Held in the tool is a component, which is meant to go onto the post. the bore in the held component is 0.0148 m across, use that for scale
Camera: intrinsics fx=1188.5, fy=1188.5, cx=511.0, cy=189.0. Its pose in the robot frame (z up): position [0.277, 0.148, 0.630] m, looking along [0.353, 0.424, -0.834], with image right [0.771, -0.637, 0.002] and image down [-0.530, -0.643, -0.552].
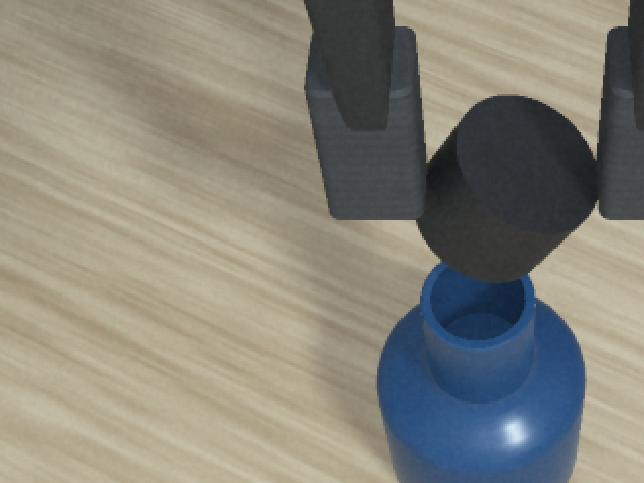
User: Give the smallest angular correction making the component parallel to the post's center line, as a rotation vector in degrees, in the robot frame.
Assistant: [-18, -19, 0]
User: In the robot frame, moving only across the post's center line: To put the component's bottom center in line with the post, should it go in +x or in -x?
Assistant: -x
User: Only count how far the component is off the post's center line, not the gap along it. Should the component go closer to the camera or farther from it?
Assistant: Closer
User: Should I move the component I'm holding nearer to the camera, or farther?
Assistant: I should move it nearer.
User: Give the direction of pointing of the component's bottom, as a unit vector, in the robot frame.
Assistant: [-0.32, 0.30, -0.90]
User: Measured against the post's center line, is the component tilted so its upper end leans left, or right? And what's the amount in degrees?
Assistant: 26° right
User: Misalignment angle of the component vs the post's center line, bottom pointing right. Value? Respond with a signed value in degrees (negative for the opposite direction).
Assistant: -26
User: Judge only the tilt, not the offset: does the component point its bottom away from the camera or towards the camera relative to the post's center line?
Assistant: Away
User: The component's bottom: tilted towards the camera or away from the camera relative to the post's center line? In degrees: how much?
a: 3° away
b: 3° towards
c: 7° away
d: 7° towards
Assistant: a
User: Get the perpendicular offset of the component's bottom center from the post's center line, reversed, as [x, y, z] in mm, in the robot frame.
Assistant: [-3.5, -3.4, 0.0]
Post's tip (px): (477, 297)
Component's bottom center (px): (480, 216)
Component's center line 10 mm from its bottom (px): (518, 174)
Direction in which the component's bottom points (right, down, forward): [-0.44, 0.47, 0.77]
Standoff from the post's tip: 11 mm
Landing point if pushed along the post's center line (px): (482, 264)
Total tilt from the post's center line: 26°
